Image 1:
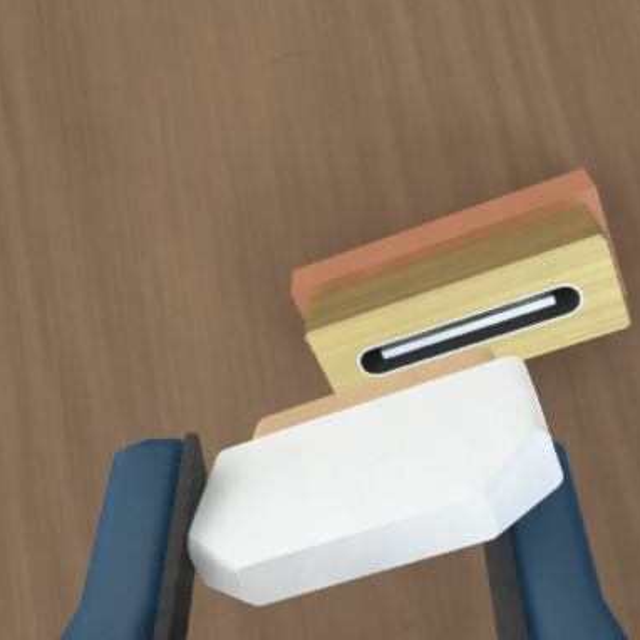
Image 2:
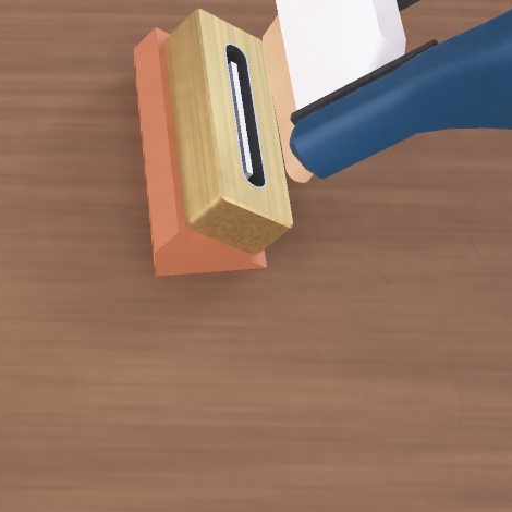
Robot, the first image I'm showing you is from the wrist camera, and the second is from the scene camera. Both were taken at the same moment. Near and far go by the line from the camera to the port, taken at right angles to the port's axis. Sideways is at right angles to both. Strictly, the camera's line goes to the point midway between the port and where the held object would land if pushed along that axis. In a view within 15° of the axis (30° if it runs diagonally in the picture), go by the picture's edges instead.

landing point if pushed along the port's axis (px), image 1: (369, 326)
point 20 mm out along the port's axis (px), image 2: (322, 45)
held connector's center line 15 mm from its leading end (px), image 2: (331, 44)
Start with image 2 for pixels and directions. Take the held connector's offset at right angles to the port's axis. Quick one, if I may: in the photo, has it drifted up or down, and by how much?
Down, 3.4 mm
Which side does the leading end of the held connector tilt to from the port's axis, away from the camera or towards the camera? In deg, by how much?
8 deg away
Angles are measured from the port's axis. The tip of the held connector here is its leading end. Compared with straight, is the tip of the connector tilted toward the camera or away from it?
The tip is tilted 8° away from the camera.
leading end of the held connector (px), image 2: (284, 106)
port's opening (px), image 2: (244, 113)
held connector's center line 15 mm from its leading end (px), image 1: (369, 464)
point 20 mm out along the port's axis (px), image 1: (491, 430)
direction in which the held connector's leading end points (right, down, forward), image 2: [-0.47, 0.53, 0.70]
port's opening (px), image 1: (467, 331)
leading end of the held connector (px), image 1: (373, 396)
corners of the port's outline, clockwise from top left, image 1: (357, 353), (573, 282), (581, 309), (369, 377)
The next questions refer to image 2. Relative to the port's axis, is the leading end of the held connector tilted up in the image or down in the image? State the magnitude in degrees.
10 deg down
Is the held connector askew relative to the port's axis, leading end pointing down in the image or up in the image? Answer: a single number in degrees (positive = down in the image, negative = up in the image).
10
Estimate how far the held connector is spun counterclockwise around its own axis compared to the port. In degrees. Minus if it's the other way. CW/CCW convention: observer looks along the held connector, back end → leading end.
1
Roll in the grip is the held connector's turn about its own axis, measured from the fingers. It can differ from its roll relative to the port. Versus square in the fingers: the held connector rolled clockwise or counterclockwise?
counterclockwise
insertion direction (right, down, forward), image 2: [-0.65, 0.48, 0.59]
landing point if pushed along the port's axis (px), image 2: (225, 157)
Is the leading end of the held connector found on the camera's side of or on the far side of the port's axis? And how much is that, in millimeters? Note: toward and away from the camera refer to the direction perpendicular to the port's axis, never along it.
13.3 mm to the camera's side
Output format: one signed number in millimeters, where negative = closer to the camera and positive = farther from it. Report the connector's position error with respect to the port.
-13.3
